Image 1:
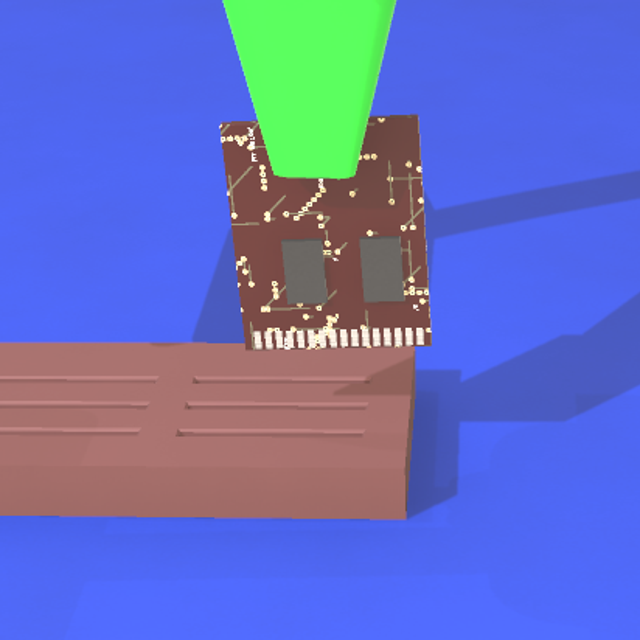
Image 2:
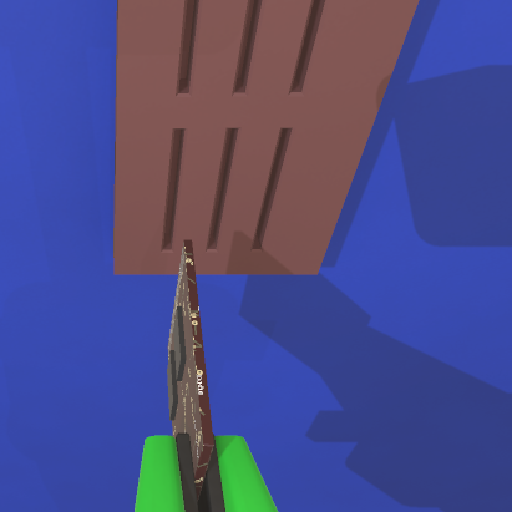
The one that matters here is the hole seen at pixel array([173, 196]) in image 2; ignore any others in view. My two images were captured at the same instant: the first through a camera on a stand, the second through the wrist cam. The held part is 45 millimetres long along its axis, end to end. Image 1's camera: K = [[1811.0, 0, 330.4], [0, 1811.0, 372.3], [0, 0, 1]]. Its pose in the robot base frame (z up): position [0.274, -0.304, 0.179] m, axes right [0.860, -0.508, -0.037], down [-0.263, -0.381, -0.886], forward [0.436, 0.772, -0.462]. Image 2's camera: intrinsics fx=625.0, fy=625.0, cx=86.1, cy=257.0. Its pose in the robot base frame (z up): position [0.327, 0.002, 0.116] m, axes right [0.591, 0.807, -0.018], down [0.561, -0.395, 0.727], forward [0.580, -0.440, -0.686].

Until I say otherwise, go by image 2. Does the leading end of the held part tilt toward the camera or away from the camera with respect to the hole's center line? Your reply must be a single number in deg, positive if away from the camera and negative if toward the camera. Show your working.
If it were straight, the held part would be seen about 51° from end-on
It's seen about 48° from end-on
Its rear end leans 51 - 48 = 3° toward the camera, so its leading end points away from the camera
Answer: 3

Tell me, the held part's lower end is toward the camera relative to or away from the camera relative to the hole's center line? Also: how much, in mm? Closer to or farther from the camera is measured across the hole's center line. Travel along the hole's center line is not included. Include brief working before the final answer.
Image 2: leading end at [178, 297], hole at [173, 196]
Image 1: leading end at [338, 346], hole at [270, 432]
Let g be the gap along the axis, d the offset away from image 2's camera, and s the offset to the right in image 2
s ≈ -1.3 mm
In image 2 it looks 21.9 mm out along the axis: 0.66 g + 0.75 d + 0.01 s = 21.9
In image 1 it looks 13.5 mm across the axis (right is positive): 1.0 d - 0.02 s = 13.5
Solving: g = 17.9 mm, d = 13.5 mm
Answer: 13.5 mm away

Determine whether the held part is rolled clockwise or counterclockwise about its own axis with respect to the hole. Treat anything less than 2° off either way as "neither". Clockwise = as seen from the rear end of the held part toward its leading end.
neither

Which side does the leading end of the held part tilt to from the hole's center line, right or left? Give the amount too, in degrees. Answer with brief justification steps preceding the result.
Leading end at [178, 297]
30 mm back along its center line: [188, 419]
If it were straight, that would be at [192, 423]
The difference has a component of 3.5 px left
At about 5.5 px/mm, that's 3.5 / 5.5 = 0.6 mm
Its rear end leans asin(0.6 / 30) = 1° that way, so its leading end points right
Answer: 1° right

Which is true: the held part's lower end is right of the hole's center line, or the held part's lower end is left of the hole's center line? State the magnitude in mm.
1.3 mm left

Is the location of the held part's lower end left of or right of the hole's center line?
left
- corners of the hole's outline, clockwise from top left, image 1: [180, 429], [362, 430], [362, 436], [178, 434]
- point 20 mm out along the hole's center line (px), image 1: [265, 338]
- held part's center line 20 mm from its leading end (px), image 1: [330, 248]
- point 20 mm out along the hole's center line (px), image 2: [180, 262]
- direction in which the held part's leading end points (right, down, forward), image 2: [0.05, -0.70, 0.71]
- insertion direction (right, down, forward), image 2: [0.02, -0.73, 0.69]
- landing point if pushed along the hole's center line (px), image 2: [172, 239]
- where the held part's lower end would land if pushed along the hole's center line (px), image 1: [341, 430]

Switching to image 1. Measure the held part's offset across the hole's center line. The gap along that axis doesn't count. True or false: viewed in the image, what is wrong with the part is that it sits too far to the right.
True

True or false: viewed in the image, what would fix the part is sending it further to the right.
False
